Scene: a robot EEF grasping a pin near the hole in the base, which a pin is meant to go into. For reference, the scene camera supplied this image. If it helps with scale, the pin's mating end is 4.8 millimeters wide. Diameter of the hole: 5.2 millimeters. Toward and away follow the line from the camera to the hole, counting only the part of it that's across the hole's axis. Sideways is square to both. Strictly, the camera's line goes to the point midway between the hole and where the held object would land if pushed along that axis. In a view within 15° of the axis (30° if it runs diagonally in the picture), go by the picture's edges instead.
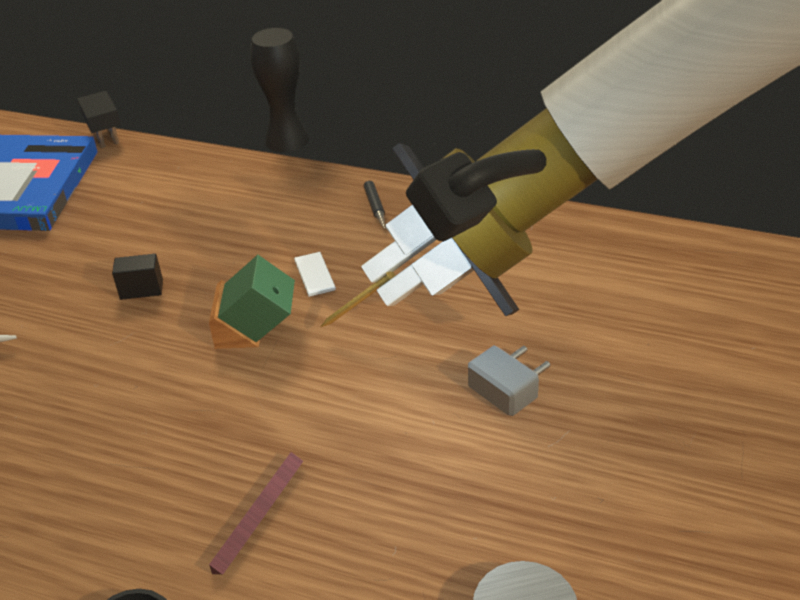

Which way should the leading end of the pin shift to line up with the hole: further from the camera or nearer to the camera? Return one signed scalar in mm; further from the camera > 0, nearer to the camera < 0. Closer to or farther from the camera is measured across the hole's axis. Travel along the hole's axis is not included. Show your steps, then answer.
Leading end at (320, 326), hole at (276, 289)
Gap along the axis ≈ 1.5 mm
Pushed straight in, it lands at (319, 328)
Its miss has a component of 8.5 px further from the camera
Scale that way ≈ 0.85 px/mm
Offset = 8.5 / 0.85 = 10.0 mm
So: -10.0
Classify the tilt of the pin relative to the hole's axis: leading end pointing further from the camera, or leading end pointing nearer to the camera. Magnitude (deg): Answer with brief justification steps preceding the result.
If it were straight, the pin would be seen about 57° from end-on
It's seen about 66° from end-on
Its tail end leans 66 - 57 = 9° further from the camera, so its leading end points nearer to the camera
So: 9 degrees nearer
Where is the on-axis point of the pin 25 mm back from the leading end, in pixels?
(349, 305)
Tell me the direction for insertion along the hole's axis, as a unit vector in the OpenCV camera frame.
[-0.70, 0.54, 0.47]
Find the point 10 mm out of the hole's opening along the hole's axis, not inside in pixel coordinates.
(286, 281)
